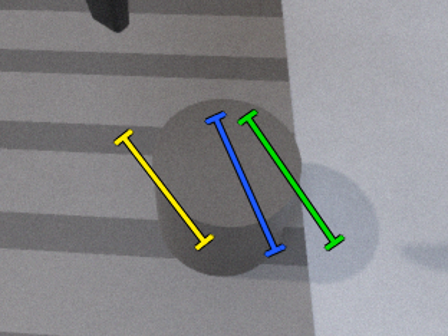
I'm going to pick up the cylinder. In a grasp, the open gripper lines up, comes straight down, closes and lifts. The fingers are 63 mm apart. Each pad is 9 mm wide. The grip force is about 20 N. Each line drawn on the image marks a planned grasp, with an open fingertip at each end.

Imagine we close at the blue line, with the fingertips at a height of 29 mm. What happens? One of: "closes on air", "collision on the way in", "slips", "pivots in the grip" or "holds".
holds
